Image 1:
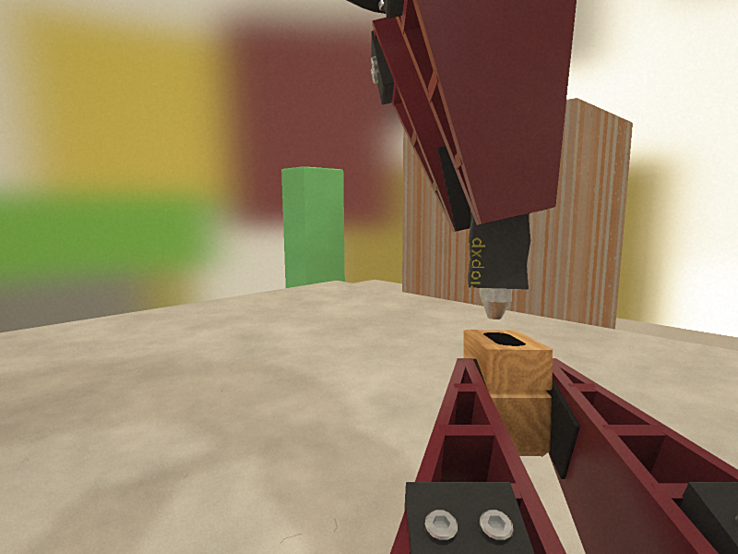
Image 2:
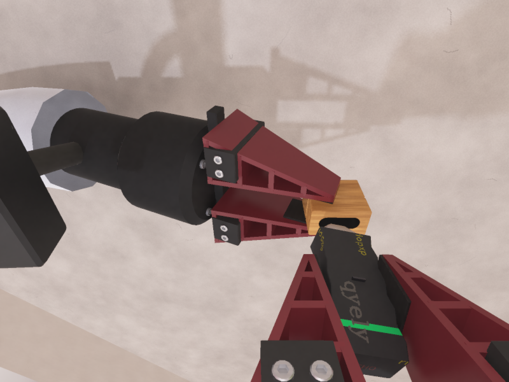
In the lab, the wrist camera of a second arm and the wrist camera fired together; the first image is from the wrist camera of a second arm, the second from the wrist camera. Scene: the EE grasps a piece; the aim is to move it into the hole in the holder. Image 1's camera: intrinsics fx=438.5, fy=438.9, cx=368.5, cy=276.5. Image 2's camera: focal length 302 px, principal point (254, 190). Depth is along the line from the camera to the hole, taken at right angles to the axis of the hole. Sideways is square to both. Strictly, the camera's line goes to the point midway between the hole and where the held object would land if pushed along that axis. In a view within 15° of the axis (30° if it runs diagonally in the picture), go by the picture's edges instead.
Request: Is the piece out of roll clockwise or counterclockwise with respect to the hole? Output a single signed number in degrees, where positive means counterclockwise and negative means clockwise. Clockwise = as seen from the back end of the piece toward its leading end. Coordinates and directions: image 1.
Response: -11

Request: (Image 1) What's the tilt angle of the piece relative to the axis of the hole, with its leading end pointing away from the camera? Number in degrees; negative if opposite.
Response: 3

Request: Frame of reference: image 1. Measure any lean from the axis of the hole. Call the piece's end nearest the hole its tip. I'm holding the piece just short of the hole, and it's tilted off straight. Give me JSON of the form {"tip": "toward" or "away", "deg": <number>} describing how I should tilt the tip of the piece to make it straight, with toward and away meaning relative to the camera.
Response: {"tip": "toward", "deg": 3}

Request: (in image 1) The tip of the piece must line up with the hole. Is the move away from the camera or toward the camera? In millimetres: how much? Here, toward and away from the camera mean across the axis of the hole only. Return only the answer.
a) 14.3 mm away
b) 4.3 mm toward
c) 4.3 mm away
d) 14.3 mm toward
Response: c

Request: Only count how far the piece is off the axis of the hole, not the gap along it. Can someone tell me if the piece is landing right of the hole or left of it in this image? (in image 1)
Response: It's landing left of it.

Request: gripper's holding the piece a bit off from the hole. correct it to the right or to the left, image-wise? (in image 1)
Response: to the right

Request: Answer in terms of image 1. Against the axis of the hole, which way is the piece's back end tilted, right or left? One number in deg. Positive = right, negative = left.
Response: 1

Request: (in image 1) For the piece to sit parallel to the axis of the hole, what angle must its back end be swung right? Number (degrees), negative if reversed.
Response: -1

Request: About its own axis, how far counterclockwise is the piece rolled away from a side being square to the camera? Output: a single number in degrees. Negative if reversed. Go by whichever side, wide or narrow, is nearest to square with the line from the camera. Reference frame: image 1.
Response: 4

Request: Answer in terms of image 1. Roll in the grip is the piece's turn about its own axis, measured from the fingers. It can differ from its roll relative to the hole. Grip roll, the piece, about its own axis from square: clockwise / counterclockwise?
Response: clockwise
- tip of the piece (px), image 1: (493, 316)
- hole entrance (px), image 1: (503, 338)
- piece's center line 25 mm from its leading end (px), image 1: (497, 223)
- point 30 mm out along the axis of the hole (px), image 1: (505, 230)
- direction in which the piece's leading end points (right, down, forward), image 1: [-0.01, 0.99, 0.10]
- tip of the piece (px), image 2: (336, 227)
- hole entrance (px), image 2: (339, 223)
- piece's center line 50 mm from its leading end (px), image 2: (359, 331)
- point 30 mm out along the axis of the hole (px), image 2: (355, 273)
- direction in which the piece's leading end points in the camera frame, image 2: [0.06, -0.61, 0.79]
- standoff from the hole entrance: 6.8 mm
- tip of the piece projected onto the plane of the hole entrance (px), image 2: (333, 217)
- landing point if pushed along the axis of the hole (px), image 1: (493, 340)
